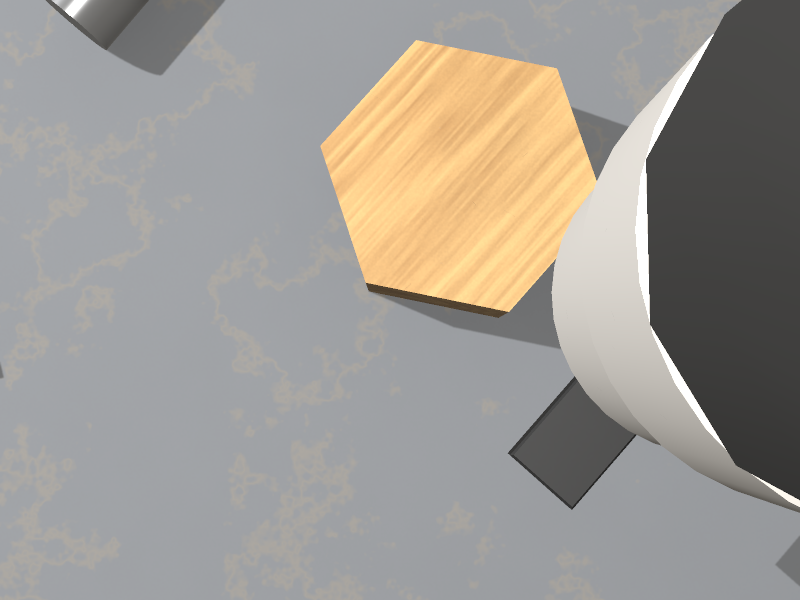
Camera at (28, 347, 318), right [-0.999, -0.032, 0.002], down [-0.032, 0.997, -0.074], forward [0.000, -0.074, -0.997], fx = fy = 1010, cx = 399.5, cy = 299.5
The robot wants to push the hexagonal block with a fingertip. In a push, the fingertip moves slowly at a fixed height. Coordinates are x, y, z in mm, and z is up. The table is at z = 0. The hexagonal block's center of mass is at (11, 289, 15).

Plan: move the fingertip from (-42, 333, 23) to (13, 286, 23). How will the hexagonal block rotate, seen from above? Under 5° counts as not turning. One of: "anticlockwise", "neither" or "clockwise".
neither
